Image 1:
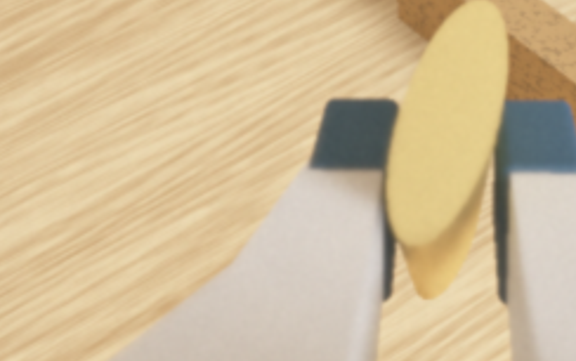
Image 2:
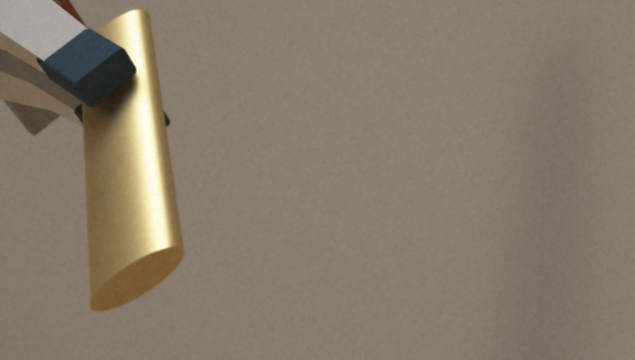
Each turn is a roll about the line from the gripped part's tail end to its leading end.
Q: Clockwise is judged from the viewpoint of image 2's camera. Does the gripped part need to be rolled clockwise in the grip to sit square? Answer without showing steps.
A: yes
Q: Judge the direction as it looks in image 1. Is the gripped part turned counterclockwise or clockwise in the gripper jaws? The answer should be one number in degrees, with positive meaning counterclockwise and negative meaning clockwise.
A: -16
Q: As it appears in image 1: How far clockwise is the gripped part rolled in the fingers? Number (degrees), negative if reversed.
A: 16
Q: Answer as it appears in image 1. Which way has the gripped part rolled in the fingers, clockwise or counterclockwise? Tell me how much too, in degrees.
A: 16° clockwise
